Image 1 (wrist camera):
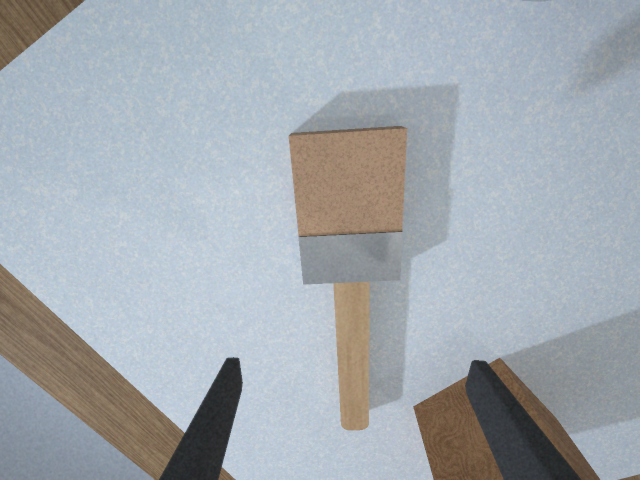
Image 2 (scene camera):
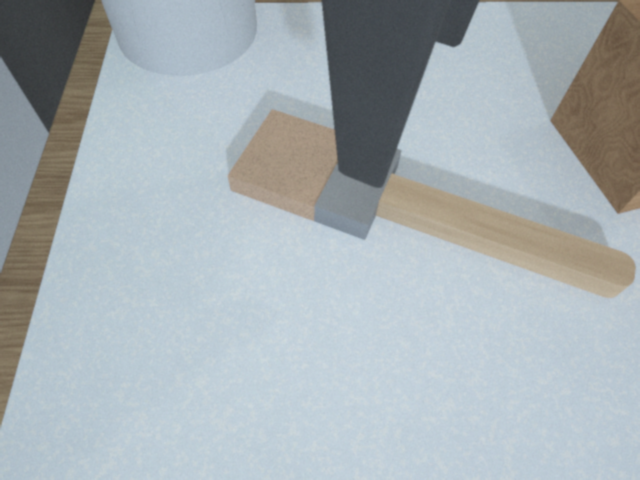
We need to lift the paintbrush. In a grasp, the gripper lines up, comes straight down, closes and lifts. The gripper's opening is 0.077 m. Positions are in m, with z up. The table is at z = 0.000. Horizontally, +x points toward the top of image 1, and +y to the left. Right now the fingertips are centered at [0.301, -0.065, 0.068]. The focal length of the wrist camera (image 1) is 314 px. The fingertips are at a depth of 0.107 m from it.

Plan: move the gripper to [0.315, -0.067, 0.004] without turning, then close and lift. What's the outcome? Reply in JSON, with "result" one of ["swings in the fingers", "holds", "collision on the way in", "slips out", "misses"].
{"result": "holds"}

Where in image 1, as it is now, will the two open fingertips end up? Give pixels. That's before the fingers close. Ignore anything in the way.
[273, 251] and [425, 252]

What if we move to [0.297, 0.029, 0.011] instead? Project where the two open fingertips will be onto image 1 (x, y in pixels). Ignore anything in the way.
[87, 287] and [235, 288]

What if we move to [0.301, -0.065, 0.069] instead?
[240, 372] and [469, 375]
